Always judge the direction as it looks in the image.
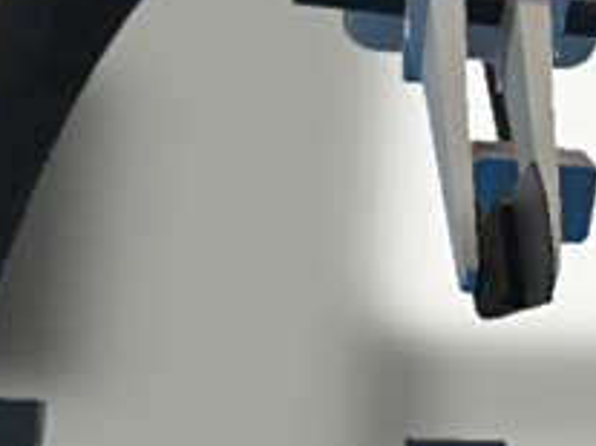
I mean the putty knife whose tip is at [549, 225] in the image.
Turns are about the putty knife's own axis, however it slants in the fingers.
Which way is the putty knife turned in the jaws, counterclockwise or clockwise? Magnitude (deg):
10° counterclockwise
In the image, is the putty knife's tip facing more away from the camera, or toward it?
toward
